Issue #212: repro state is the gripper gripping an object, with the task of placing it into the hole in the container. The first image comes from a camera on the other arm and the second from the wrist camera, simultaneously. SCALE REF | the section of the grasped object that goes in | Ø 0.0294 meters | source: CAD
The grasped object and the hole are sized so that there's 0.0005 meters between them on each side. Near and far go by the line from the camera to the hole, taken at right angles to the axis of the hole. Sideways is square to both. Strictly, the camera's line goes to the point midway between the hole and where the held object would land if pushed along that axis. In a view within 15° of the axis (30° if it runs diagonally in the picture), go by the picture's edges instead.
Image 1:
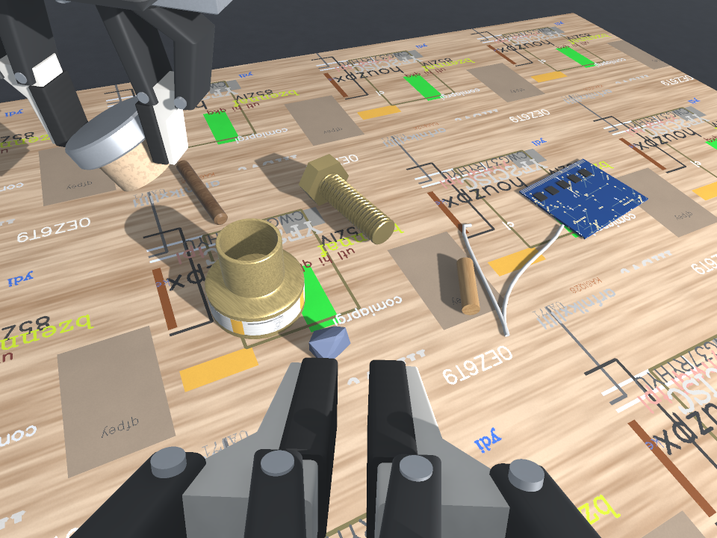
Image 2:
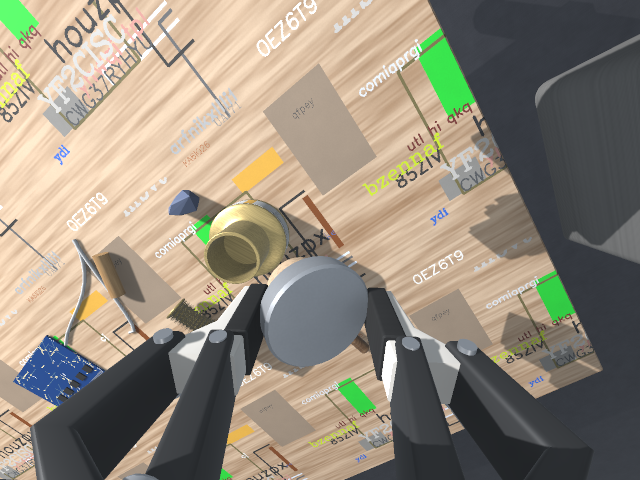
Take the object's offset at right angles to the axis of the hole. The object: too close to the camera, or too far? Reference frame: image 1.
Too far
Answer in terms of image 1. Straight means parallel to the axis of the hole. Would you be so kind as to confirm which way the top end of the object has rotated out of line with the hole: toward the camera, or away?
Away
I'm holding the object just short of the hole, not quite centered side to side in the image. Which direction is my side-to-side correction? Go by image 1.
Rightward.
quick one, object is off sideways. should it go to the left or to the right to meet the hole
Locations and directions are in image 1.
to the right
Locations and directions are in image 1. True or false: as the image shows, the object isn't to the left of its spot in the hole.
False
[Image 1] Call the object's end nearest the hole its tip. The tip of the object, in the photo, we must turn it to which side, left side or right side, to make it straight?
left
